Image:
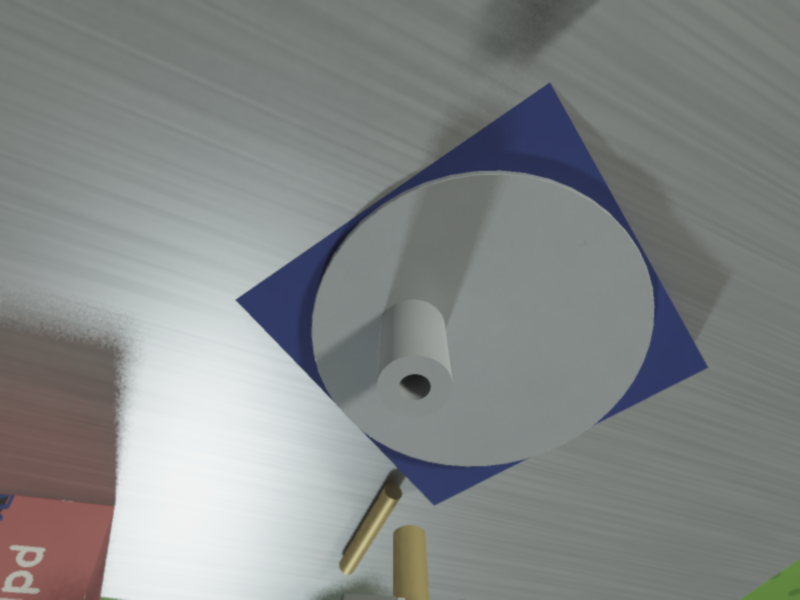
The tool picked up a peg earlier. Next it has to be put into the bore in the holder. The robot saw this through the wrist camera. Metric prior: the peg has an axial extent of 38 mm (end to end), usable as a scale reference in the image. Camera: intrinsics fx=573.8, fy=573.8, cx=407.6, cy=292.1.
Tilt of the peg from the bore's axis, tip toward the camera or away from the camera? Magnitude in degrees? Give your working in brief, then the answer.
If it were straight, the peg would be seen about 51° from end-on
It's seen about 58° from end-on
Its tail end leans 58 - 51 = 7° away from the camera, so its tip points toward the camera
Answer: Toward, 7°
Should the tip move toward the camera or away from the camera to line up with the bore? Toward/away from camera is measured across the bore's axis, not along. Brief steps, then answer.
Tip at (409, 534), bore at (414, 387)
Gap along the axis ≈ 18.7 mm
Pushed straight in, it lands at (407, 452)
Its miss has a component of 64.6 px away from the camera
Scale that way ≈ 4.26 px/mm
Offset = 64.6 / 4.26 = 15.2 mm
Answer: Toward
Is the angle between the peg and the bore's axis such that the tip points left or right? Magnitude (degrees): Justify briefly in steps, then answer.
Tip at (409, 534)
10 mm back along its center line: (411, 597)
If it were straight, that would be at (410, 592)
The difference has a component of 0.8 px right
At about 6.86 px/mm, that's 0.8 / 6.86 = 0.1 mm
Its tail end leans asin(0.1 / 10) = 1° that way, so its tip points left
Answer: Left, 1°
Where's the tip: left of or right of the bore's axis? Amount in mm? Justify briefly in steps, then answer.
Tip at (409, 534), bore at (414, 387)
Gap along the axis ≈ 18.7 mm
Pushed straight in, it lands at (407, 452)
Its miss has a component of 8.8 px left
Scale that way ≈ 5.46 px/mm
Offset = 8.8 / 5.46 = 1.6 mm
Answer: Left, 1.6 mm
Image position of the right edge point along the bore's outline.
(430, 386)
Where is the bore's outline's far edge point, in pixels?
(415, 400)
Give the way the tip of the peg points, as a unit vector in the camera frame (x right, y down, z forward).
[-0.03, -0.57, 0.82]
